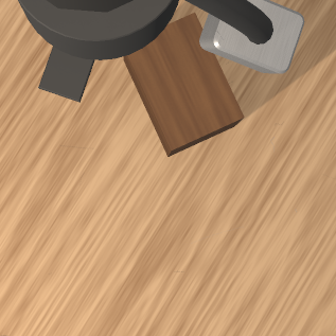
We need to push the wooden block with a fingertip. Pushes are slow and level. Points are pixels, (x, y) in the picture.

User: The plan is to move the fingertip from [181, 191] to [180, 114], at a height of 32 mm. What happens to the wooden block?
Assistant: It slides along with almost no turn.
